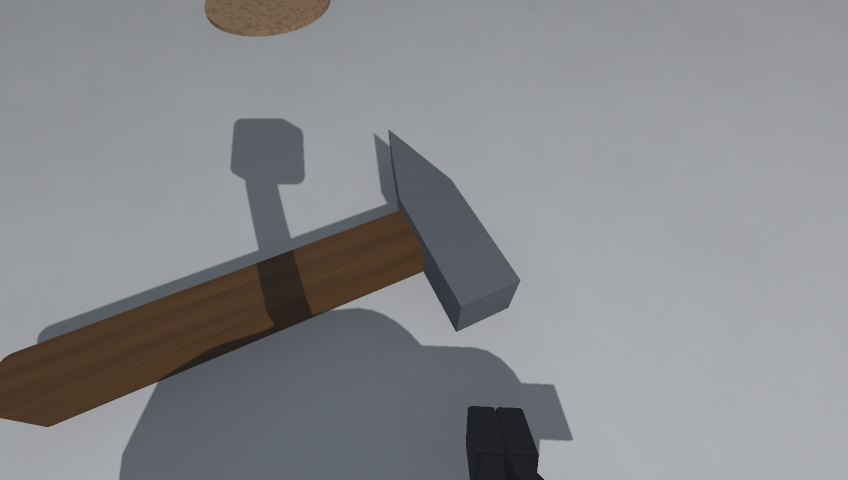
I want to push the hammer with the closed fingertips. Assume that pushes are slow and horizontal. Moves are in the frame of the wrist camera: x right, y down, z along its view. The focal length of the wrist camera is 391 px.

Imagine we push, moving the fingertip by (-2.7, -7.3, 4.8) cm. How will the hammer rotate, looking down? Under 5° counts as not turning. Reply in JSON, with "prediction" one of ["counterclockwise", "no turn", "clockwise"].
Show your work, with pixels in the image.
The push goes from (493, 426) to (416, 221).
In the image, it goes mostly up.
The center of mass is at (424, 239).
The push's line passes through the center of mass.
Pushing up, through the center of mass, slides it with almost no turn.
Answer: {"prediction": "no turn"}
